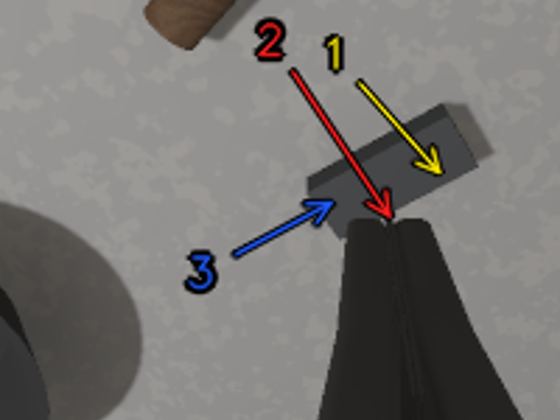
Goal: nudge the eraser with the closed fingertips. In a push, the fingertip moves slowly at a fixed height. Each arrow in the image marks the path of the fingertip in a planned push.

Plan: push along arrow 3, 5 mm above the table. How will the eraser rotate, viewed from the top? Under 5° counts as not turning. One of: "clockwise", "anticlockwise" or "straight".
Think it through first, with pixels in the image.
The push goes from [235, 254] to [330, 203].
In the image, it goes mostly right.
The center of mass is at [390, 172].
The push's line passes through the center of mass.
Pushing right, through the center of mass, slides it with almost no turn.
Answer: straight
